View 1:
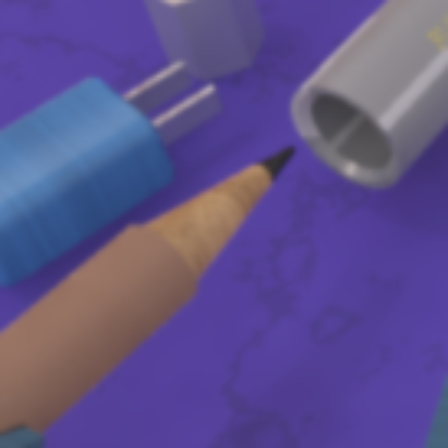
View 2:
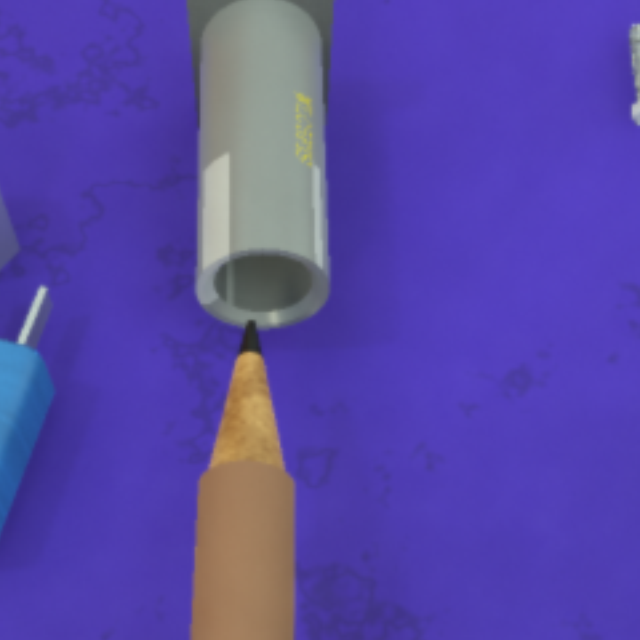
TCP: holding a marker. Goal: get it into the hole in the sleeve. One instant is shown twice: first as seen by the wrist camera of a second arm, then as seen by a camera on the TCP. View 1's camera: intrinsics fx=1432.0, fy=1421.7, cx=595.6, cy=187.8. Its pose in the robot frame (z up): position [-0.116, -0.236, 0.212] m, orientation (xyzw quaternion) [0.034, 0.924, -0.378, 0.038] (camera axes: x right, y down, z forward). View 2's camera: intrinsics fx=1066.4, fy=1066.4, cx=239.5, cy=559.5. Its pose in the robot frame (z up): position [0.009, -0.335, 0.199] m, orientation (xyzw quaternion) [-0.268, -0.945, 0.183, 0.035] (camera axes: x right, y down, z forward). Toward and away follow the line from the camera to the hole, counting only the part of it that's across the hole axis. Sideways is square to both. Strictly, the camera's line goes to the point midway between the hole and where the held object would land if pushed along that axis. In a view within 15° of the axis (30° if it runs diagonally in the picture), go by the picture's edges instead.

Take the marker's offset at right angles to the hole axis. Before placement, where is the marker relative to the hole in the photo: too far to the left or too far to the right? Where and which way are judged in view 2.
It's too far to the left.

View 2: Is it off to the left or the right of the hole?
left

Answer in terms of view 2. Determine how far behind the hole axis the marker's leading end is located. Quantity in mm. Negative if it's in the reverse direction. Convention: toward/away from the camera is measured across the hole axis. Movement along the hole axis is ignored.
-6.5

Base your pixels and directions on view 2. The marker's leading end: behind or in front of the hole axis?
in front

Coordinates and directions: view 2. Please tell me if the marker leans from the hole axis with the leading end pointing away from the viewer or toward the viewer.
away
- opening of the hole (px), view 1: (345, 138)
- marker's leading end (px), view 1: (292, 149)
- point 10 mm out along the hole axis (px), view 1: (315, 171)
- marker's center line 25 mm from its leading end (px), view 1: (202, 227)
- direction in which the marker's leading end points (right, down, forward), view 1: [0.52, -0.58, 0.63]
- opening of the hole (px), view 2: (262, 291)
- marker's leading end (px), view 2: (251, 322)
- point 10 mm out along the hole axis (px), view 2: (263, 334)
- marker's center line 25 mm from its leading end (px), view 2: (248, 435)
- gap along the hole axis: 11.6 mm
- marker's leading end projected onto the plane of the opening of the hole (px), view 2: (251, 270)
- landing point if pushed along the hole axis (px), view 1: (329, 111)

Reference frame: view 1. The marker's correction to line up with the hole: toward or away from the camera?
Away

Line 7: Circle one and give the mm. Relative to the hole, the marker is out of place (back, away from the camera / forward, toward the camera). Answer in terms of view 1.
Forward, toward the camera, 3.5 mm
